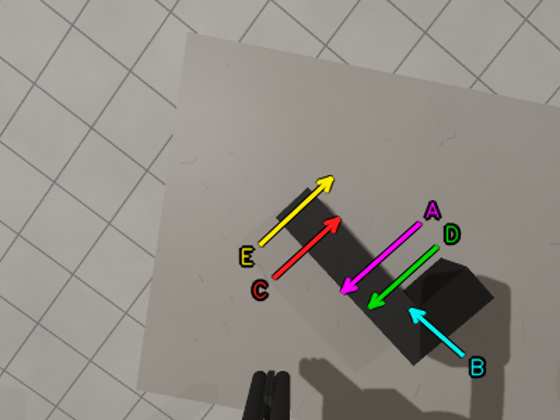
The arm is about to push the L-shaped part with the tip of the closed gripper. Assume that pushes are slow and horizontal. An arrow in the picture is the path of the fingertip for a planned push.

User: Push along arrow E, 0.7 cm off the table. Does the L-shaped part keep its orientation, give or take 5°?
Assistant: No.
